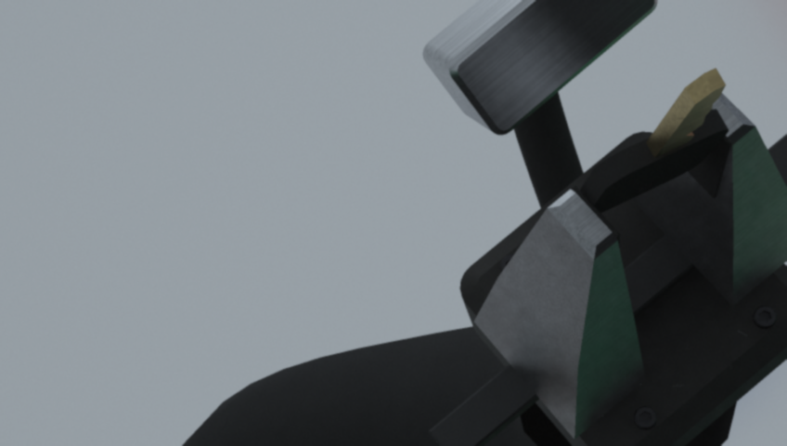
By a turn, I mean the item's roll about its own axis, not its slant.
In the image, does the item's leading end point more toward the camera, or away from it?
Toward

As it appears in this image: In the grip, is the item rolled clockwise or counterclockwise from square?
Clockwise

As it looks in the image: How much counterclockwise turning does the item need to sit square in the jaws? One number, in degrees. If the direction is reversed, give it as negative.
13

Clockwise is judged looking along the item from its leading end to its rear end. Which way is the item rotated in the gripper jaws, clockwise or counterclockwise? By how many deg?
13 degrees clockwise

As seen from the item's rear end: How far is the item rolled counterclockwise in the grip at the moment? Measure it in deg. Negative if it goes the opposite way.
13
